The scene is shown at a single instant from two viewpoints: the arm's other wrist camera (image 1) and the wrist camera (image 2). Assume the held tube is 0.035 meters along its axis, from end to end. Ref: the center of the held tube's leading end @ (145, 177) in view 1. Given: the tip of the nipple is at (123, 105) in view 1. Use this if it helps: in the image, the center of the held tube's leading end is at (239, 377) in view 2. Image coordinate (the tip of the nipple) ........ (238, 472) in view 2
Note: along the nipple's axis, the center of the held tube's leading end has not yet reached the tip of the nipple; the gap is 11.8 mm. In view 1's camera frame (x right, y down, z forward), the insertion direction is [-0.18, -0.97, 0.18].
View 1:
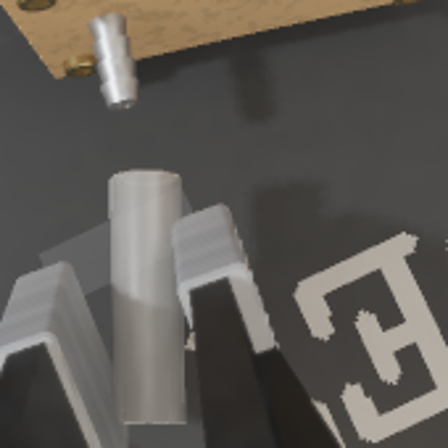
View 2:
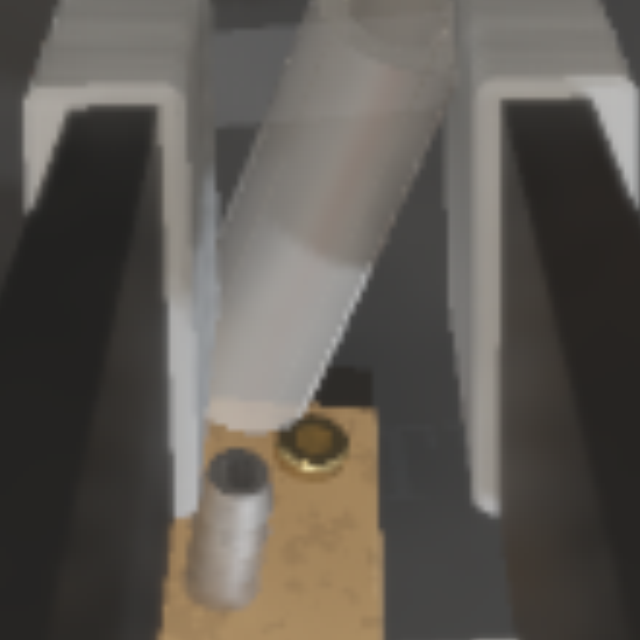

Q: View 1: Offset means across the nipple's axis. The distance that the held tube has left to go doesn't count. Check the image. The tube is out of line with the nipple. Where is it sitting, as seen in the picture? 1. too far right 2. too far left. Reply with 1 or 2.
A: 1
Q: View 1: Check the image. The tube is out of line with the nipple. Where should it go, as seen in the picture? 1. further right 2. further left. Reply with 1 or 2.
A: 2
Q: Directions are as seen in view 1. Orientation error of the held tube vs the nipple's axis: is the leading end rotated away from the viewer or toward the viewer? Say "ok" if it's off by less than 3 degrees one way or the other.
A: ok
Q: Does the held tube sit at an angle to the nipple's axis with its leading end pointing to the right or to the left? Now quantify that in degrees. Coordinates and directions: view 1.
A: Right, 10 degrees
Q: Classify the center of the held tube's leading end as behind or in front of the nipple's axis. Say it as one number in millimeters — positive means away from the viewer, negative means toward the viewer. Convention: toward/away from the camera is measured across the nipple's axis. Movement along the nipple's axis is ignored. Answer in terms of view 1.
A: -1.2
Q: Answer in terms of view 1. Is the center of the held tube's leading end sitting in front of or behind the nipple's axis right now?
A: In front
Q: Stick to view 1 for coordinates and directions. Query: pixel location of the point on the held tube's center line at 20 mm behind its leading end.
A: (147, 317)
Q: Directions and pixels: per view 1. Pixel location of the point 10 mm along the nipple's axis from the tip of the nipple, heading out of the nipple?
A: (136, 169)
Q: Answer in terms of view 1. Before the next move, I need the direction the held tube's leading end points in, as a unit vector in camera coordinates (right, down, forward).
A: [-0.01, -0.99, 0.15]
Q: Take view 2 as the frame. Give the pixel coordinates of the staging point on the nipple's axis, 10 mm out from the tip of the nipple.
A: (253, 383)
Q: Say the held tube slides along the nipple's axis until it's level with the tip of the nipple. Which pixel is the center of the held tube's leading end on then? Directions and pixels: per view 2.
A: (222, 482)
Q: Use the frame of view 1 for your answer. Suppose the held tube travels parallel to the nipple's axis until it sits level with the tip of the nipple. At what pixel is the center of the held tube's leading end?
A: (130, 101)
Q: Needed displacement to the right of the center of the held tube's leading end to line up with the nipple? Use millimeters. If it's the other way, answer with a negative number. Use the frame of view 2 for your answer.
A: 1.0
